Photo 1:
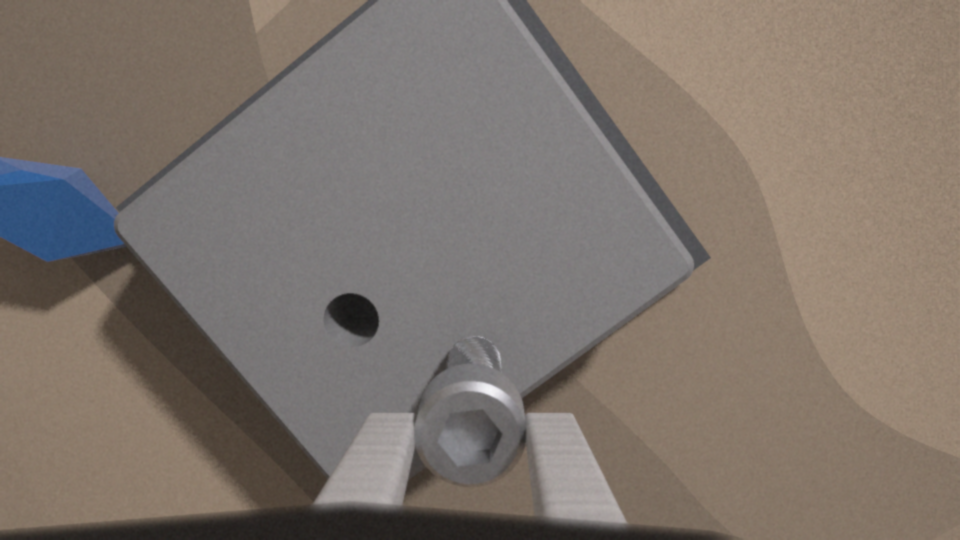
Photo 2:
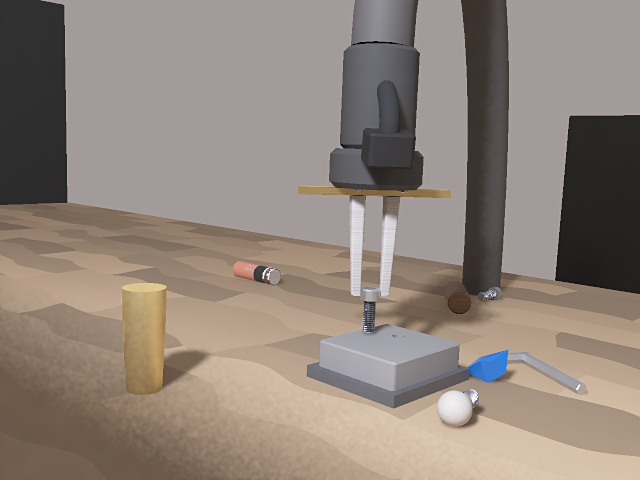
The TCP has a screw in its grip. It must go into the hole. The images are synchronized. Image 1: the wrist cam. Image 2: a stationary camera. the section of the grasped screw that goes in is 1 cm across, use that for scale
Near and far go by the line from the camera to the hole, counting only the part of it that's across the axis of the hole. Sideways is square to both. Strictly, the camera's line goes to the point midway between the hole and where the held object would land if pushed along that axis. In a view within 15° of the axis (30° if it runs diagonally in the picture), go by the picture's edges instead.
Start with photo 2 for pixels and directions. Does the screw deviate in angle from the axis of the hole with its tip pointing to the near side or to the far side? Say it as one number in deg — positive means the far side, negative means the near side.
0
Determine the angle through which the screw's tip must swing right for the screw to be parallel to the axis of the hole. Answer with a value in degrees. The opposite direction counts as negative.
0
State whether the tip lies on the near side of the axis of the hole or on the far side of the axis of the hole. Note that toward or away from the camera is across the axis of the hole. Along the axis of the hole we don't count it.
far side
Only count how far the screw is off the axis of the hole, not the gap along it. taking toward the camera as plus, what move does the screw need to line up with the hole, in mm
+1.5 mm
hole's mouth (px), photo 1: (351, 320)
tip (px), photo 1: (474, 360)
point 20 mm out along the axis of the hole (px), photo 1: (327, 352)
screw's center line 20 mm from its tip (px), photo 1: (472, 400)
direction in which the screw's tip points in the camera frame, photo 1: [0.00, -0.18, 0.98]
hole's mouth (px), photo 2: (398, 336)
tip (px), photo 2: (368, 331)
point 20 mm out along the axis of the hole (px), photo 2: (400, 310)
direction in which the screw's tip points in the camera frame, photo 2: [-0.04, 0.99, 0.14]
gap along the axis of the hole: 0.0018 m
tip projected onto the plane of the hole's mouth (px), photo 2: (368, 333)
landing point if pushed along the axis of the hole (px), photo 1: (474, 357)
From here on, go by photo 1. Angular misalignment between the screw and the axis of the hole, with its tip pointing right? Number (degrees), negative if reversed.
0
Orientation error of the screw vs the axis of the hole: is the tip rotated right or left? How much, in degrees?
0°
